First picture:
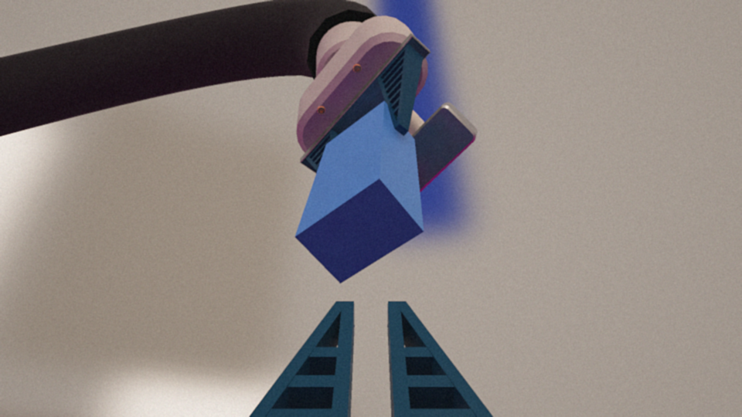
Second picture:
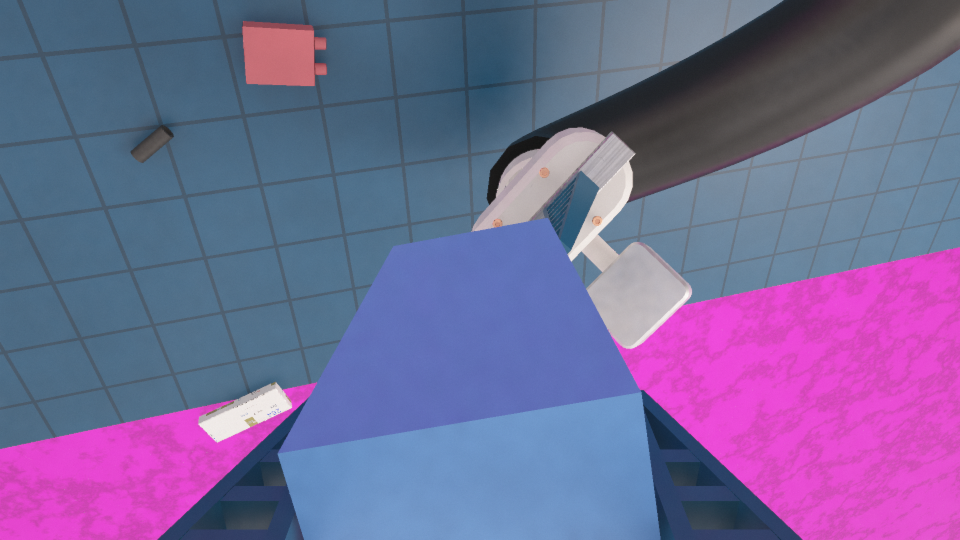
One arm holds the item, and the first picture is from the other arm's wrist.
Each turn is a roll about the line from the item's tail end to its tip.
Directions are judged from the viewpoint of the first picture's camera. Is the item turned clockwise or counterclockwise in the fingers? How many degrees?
clockwise, 11 deg
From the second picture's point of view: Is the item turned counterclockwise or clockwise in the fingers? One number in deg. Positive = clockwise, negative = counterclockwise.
-11
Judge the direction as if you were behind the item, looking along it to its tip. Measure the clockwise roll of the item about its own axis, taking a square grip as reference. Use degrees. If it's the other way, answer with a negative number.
-11
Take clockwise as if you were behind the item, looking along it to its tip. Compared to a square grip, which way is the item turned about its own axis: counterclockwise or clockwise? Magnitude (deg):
counterclockwise, 11 deg
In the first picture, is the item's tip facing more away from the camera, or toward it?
toward
